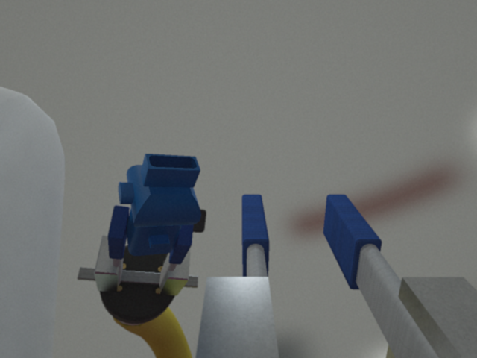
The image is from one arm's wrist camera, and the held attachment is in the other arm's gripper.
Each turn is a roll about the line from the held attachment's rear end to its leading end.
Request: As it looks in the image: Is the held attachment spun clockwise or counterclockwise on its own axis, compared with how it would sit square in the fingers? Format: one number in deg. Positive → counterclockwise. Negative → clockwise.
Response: 15
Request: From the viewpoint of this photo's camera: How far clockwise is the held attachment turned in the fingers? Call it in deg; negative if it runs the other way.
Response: -15
